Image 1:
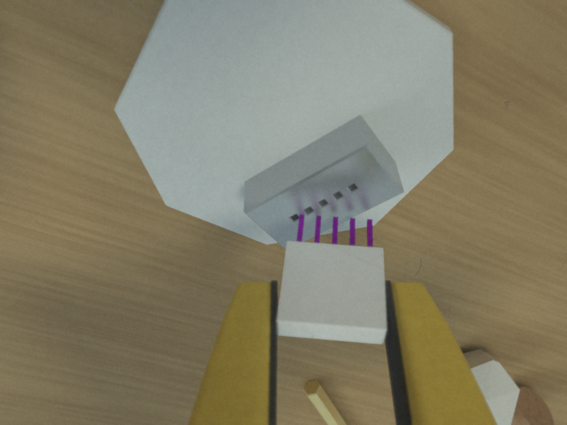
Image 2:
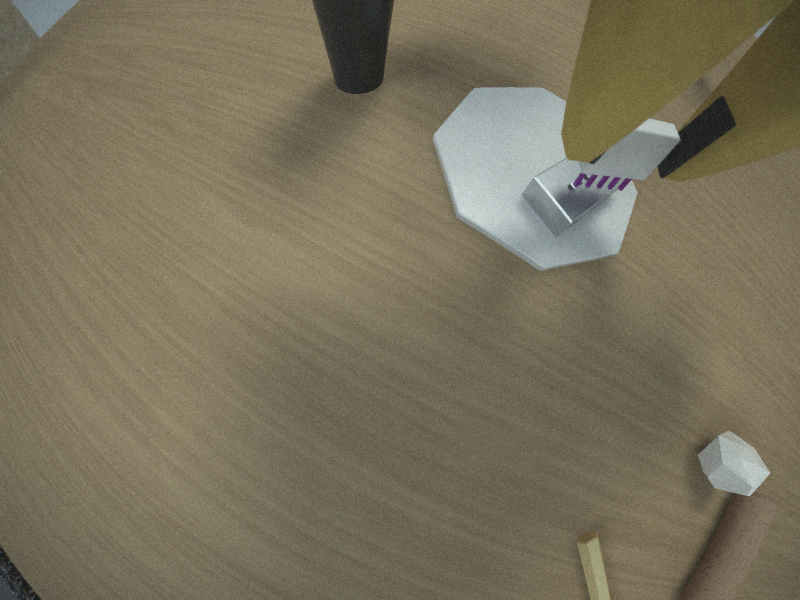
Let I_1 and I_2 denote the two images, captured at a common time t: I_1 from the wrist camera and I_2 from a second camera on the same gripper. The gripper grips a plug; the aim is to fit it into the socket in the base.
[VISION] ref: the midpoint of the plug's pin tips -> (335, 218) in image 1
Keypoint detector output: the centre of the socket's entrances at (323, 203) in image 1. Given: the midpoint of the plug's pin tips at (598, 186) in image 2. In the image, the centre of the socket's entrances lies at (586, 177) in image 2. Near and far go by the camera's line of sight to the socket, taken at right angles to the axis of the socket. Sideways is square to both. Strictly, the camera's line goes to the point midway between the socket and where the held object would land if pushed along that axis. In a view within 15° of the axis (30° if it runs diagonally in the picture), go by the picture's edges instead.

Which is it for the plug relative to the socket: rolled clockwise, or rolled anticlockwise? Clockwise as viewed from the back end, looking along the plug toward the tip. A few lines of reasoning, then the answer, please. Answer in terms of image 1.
Across its tip, its midline runs from (299, 216) to (372, 221)
Matched to the socket, that would run from (305, 230) to (367, 205)
So it's rolled about 36° clockwise
So: clockwise
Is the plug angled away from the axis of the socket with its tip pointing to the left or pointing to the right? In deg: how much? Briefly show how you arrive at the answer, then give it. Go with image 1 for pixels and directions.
Tip at (335, 218)
20 mm back along its center line: (332, 296)
If it were straight, that would be at (346, 297)
The difference has a component of 14.4 px to the left
At about 5.54 px/mm, that's 14.4 / 5.54 = 2.6 mm
Its back end leans asin(2.6 / 20) = 7° that way, so its tip points to the right
So: right, 7 degrees
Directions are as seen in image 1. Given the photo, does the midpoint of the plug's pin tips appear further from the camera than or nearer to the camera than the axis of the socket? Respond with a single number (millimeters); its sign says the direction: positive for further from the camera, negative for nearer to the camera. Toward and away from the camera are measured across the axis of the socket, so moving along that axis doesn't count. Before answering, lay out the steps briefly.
Image 1: tip at (335, 218), socket at (323, 203)
Image 2: tip at (598, 186), socket at (586, 177)
Let g be the gap along the axis, d the offset away from image 1's camera, and s the offset to the right in image 1
s ≈ 2.1 mm
In image 1 it looks 3.4 mm out along the axis: 0.7 g + 0.72 d - 0.01 s = 3.4
In image 2 it looks 0.5 mm out along the axis: 0.71 g - 0.41 d + 0.57 s = 0.5
Solving: g = 1.1 mm, d = 3.7 mm
So: +3.7
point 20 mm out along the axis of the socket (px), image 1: (332, 281)
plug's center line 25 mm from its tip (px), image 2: (640, 131)
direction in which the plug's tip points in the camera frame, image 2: [0.08, 0.22, 0.97]
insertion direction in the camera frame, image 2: [-0.06, 0.22, 0.97]
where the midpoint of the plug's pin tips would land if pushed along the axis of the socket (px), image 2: (596, 188)
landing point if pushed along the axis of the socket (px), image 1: (335, 214)
